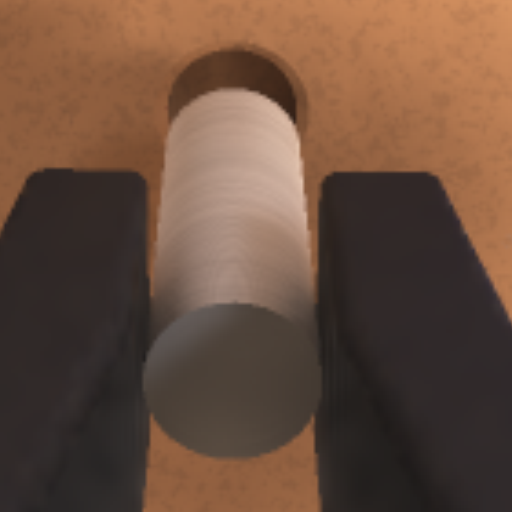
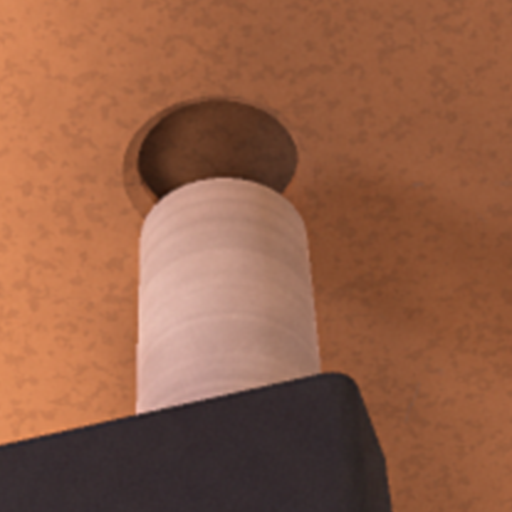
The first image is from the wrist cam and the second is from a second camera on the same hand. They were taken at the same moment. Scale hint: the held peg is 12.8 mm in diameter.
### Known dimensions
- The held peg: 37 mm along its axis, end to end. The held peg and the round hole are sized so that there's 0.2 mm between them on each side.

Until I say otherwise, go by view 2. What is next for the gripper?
It's lined up and straight, so push it straight in.
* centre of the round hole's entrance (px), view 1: (232, 113)
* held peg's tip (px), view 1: (232, 150)
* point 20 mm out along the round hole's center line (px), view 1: (232, 209)
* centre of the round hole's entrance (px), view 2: (218, 172)
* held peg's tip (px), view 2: (223, 243)
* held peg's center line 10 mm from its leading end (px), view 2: (227, 343)
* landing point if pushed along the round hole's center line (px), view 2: (220, 171)
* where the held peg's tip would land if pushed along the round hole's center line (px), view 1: (232, 114)
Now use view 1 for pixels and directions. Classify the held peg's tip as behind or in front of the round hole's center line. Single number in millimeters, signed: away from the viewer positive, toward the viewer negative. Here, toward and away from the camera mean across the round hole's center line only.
0
